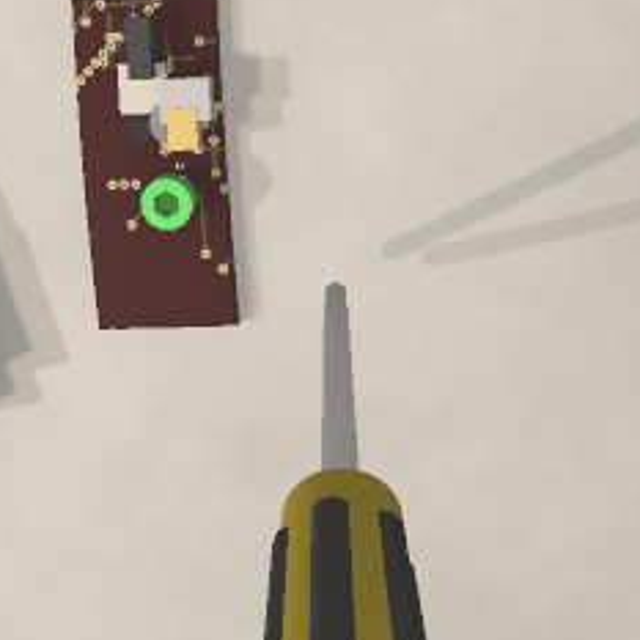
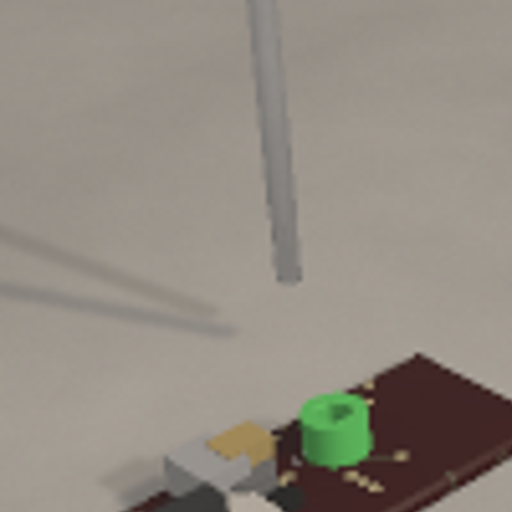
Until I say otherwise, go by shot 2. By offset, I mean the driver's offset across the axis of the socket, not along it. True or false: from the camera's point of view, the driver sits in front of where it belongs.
False

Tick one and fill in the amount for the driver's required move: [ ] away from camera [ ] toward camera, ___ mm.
Toward camera, 32 mm

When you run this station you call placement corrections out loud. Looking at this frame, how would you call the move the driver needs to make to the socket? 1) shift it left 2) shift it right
2

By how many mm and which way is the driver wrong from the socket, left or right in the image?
4 mm left

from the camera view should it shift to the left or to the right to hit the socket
to the right
